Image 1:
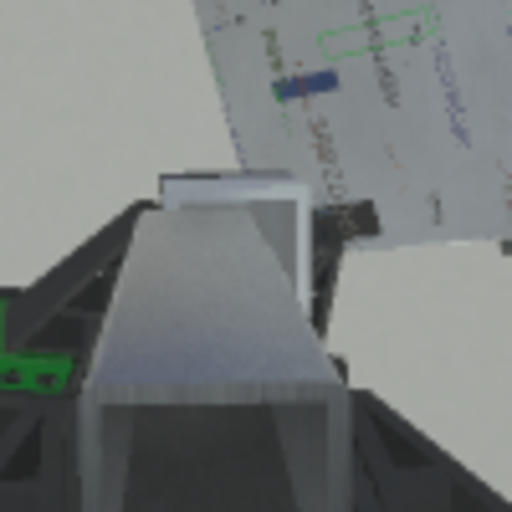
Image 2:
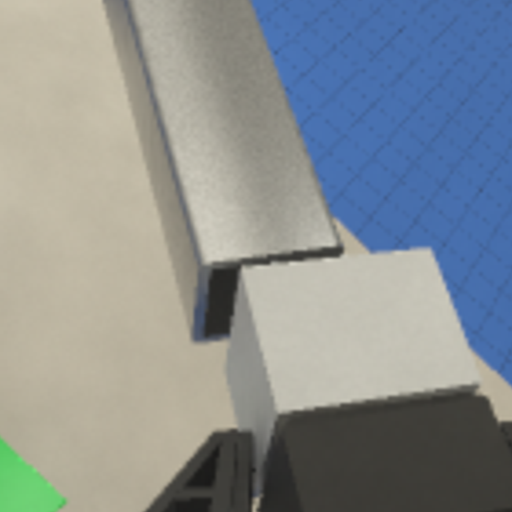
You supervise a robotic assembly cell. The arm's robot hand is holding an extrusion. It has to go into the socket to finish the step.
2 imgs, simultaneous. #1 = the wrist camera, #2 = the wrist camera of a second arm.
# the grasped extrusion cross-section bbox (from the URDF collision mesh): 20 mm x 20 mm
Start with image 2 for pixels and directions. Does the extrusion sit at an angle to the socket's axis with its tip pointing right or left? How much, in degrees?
right, 2°
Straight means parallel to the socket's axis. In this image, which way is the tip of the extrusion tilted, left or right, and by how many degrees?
Right, 2 degrees
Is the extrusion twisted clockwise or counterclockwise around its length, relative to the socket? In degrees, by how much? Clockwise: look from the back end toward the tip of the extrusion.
0°
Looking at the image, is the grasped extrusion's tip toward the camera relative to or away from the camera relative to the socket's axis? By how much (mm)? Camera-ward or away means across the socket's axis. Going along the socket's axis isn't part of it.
toward, 2.9 mm
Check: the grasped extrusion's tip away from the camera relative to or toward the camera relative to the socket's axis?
toward
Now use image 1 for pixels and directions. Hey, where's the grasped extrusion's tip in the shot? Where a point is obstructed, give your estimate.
[196, 266]
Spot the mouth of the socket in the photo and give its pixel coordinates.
[238, 259]
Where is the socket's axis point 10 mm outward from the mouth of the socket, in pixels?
[243, 267]
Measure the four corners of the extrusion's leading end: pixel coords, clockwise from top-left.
[138, 210], [253, 208], [254, 321], [140, 323]
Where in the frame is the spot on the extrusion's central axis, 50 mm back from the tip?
[200, 319]
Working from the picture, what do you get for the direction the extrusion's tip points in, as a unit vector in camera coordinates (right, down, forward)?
[0.05, -0.15, 0.99]
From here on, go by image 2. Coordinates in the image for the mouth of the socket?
[320, 310]
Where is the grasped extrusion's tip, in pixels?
[265, 297]
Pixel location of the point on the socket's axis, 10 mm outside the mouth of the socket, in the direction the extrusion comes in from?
[304, 253]
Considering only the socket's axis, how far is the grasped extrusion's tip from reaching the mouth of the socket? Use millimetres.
2.8 mm
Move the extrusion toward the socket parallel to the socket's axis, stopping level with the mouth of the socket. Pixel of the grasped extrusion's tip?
[269, 313]
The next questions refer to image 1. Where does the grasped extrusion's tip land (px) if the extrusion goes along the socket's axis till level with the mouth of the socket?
[195, 264]
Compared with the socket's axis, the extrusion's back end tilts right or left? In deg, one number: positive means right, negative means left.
-2
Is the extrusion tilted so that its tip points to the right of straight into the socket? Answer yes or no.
yes
